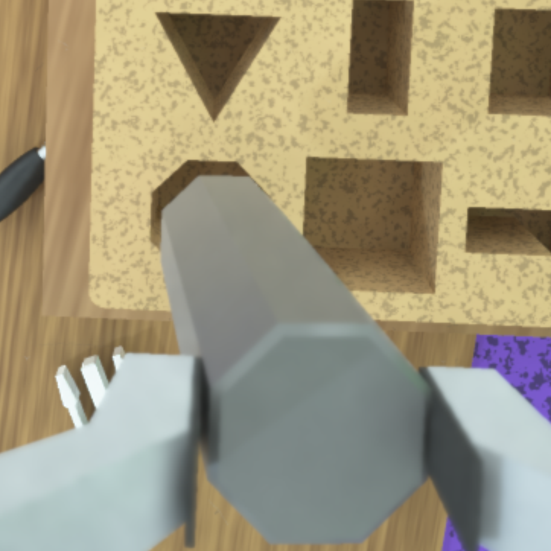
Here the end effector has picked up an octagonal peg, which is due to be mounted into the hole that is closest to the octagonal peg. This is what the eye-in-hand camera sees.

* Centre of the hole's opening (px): (210, 219)
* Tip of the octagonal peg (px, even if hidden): (221, 235)
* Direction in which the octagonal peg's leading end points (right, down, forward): [-0.08, -0.04, 1.00]
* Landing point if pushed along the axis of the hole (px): (221, 209)
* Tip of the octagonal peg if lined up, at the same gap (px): (209, 246)
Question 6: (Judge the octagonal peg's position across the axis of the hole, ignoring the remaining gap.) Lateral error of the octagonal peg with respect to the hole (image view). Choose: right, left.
Right
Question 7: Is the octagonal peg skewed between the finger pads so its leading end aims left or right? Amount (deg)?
6° left
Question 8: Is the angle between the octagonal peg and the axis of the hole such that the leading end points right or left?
Left
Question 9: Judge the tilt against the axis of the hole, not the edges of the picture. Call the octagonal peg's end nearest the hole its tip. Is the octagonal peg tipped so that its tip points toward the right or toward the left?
Its tip points toward the left.
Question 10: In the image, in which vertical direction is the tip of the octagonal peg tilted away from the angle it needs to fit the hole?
Down
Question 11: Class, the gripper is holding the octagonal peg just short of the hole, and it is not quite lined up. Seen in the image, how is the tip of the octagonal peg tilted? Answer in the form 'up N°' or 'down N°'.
down 4°
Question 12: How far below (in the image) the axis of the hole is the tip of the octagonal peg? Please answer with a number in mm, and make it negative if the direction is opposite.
-3
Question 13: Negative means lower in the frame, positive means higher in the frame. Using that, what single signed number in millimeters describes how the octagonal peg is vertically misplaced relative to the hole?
+3 mm
